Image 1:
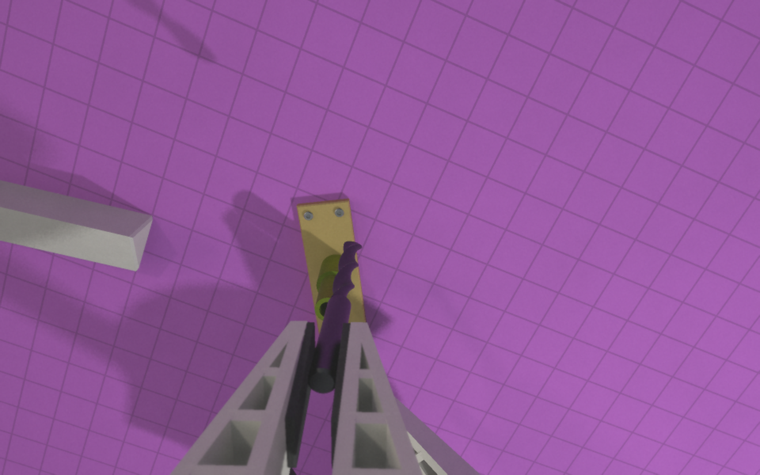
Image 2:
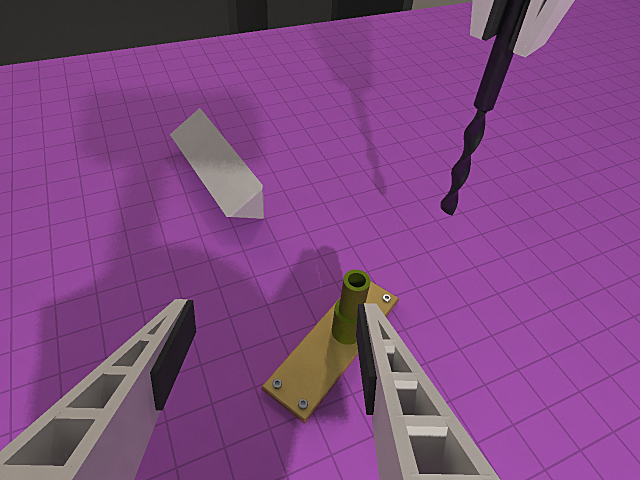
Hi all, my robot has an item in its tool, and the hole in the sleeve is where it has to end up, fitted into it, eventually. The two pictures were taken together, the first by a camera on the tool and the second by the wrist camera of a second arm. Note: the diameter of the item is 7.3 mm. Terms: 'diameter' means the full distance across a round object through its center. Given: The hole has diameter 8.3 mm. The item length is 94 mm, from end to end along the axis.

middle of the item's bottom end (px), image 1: (353, 245)
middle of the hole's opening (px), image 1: (328, 309)
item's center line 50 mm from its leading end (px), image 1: (340, 302)
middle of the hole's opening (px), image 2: (356, 280)
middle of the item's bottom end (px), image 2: (446, 210)
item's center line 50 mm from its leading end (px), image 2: (481, 111)
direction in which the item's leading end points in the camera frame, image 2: [-0.05, 0.70, 0.72]
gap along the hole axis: 25.5 mm
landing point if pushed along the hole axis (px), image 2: (432, 247)
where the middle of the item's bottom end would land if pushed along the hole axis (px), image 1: (356, 222)

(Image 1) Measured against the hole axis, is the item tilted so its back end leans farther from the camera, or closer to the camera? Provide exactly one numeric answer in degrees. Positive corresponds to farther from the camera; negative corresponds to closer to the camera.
-1

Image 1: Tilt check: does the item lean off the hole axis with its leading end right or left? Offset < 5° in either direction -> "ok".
ok

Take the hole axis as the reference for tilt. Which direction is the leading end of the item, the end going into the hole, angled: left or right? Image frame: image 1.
right

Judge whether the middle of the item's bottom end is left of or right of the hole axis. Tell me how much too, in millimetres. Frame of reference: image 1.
right, 5.5 mm

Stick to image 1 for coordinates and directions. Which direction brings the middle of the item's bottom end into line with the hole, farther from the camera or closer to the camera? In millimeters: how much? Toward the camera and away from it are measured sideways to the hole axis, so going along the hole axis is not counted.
farther, 44.2 mm

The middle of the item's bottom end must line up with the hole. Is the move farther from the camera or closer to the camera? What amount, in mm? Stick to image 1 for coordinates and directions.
farther, 44.2 mm

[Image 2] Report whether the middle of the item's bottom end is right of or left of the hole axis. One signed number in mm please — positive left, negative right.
-29.8
